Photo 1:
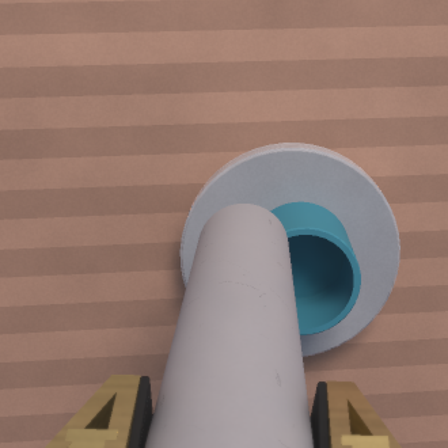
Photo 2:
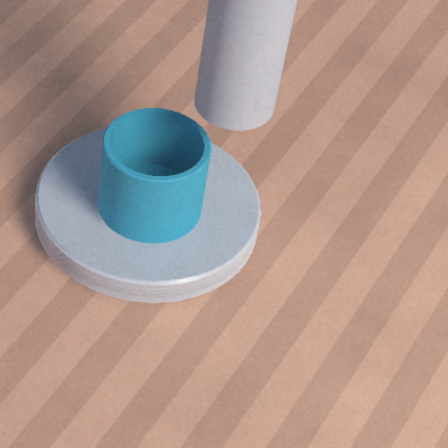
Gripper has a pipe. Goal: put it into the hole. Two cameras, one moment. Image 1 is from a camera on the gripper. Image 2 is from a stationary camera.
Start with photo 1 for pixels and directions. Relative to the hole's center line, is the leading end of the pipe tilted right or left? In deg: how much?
0°
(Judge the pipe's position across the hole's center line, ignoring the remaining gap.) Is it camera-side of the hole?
Yes.
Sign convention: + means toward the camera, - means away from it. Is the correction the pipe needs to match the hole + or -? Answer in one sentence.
The correction is -.
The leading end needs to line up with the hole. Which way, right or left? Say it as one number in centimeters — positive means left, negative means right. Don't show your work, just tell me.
-1.53
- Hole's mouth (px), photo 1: [304, 282]
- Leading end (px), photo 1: [243, 246]
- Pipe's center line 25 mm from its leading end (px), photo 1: [240, 286]
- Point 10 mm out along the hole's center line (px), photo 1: [307, 297]
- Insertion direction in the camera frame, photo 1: [-0.08, -0.16, 0.98]
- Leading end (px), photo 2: [234, 103]
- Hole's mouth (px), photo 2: [157, 143]
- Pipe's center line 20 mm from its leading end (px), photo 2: [244, 45]
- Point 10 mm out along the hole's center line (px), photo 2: [160, 116]
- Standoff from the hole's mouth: 1.08 cm
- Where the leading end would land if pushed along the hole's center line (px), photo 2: [228, 132]
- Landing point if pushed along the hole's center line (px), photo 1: [244, 232]
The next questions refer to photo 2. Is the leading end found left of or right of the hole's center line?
Right
